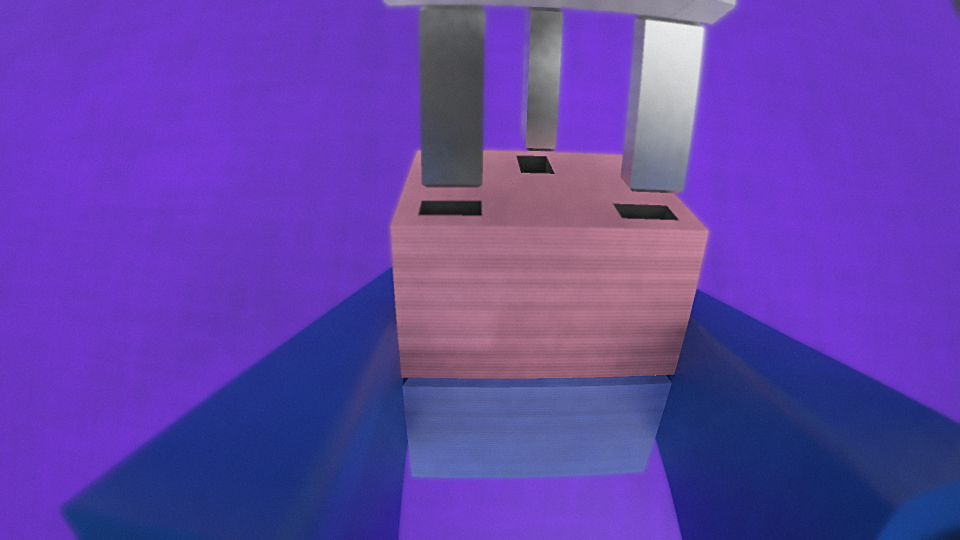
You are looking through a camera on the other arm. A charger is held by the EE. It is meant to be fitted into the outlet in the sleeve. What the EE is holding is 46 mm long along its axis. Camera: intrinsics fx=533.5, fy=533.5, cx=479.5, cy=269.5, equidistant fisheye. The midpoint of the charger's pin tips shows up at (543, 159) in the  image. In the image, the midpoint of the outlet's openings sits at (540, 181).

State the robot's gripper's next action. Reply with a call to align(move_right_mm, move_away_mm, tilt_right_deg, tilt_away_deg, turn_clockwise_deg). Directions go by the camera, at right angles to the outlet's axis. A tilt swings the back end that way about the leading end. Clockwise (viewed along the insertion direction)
align(-0.2, 0.0, 0, 0, 0)
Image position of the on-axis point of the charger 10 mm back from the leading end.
(548, 80)
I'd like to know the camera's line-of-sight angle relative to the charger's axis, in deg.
74
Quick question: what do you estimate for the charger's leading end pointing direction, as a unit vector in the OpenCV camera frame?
[-0.02, 0.88, 0.47]
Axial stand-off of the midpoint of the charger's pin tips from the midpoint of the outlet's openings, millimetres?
2.9 mm
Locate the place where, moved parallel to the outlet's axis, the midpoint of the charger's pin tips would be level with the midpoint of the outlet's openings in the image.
(542, 181)
